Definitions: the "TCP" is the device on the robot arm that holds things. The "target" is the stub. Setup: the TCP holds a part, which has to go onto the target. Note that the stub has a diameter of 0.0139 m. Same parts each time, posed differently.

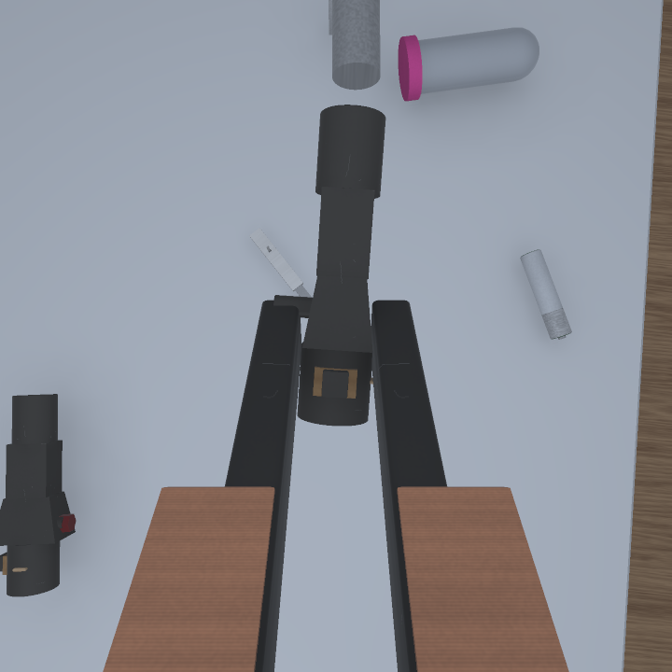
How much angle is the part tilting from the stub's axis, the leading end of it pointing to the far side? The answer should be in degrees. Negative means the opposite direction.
-10
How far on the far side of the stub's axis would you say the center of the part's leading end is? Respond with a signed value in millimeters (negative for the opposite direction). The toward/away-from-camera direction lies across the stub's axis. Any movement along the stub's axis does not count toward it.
-2.3

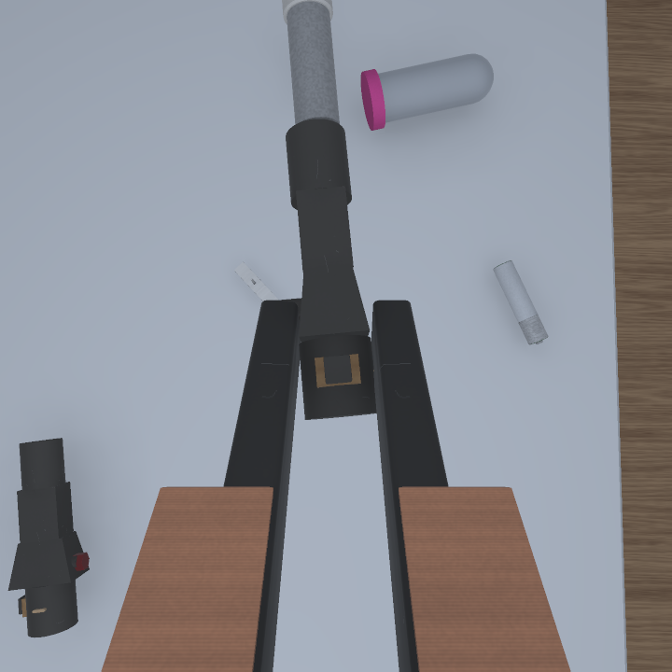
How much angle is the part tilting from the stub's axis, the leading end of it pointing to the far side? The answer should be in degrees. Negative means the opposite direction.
3
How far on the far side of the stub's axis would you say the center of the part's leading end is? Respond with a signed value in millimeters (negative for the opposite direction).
-1.5

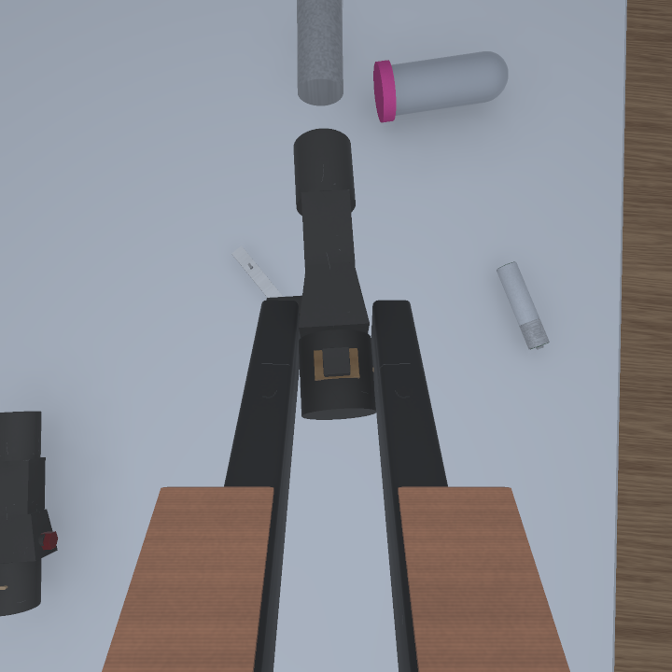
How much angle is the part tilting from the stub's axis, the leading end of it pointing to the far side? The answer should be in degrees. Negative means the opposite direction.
8
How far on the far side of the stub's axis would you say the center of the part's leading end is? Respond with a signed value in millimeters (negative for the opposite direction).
12.2
